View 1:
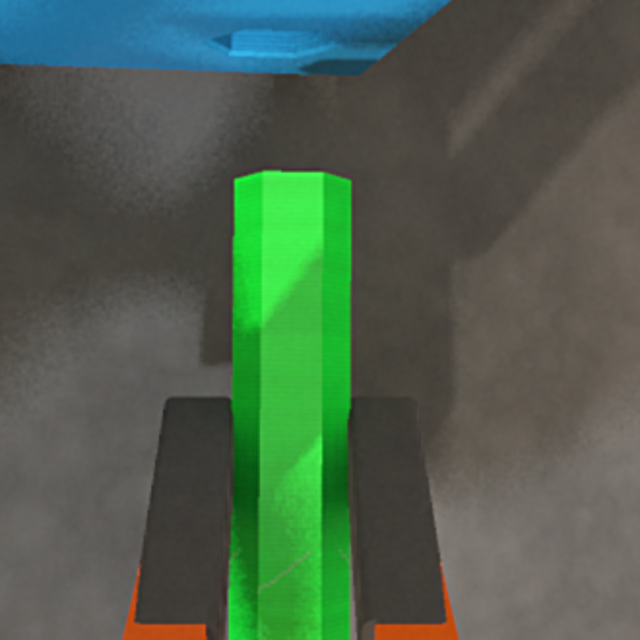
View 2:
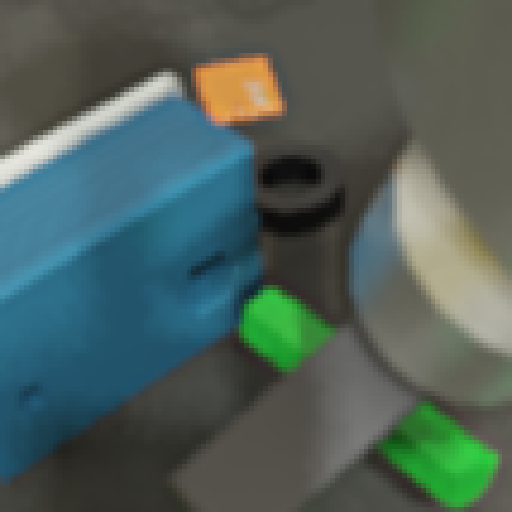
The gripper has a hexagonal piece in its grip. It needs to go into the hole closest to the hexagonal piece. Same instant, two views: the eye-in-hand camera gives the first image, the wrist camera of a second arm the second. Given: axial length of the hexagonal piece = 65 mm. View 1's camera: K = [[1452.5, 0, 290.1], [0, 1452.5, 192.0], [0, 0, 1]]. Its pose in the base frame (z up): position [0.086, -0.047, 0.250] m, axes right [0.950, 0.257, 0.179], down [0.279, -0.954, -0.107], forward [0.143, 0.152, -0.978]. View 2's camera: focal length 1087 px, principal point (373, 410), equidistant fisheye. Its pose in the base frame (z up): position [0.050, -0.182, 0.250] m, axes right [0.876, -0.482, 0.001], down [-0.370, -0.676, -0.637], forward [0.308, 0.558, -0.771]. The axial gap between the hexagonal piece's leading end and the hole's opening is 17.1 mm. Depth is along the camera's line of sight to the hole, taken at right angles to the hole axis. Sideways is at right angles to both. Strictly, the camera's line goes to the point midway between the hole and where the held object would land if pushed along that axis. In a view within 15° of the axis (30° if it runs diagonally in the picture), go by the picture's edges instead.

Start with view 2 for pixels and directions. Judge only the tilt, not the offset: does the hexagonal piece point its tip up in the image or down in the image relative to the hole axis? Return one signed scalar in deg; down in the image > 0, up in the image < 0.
0
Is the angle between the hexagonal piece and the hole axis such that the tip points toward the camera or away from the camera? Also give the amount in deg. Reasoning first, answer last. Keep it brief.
If it were straight, the hexagonal piece would be seen about 55° from end-on
It's seen about 53° from end-on
Its rear end leans 55 - 53 = 2° toward the camera, so its tip points away from the camera
Answer: away, 2 degrees
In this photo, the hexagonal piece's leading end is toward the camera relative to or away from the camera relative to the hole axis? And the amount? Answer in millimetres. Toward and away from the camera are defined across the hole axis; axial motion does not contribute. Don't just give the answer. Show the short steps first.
View 2: tip at (264, 315), hole at (210, 284)
View 1: tip at (292, 180), hole at (272, 44)
Let g be the gap along the axis, d the offset away from view 2's camera, and s the offset downward in view 2
s ≈ -2.4 mm
In view 2 it looks 14.0 mm out along the axis: 0.79 g + 0.62 d = 14.0
In view 1 it looks 16.7 mm out along the axis: 0.98 g + 0.2 d + 0.07 s = 16.7
Solving: g = 17.0 mm, d = 0.9 mm
Answer: away, 0.9 mm
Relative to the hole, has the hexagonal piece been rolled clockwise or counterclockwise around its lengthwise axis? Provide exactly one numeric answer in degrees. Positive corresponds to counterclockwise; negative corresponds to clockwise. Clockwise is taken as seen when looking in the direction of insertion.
10
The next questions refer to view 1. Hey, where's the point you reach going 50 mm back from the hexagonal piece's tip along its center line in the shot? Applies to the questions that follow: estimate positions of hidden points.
(289, 594)
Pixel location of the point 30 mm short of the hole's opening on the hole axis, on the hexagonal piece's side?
(272, 283)
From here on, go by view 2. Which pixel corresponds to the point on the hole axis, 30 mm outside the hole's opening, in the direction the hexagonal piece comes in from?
(293, 352)
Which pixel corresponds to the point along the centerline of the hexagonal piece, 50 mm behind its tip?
(419, 437)
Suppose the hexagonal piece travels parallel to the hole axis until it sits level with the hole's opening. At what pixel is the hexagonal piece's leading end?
(218, 278)
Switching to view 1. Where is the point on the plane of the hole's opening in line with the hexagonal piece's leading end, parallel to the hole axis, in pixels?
(292, 44)
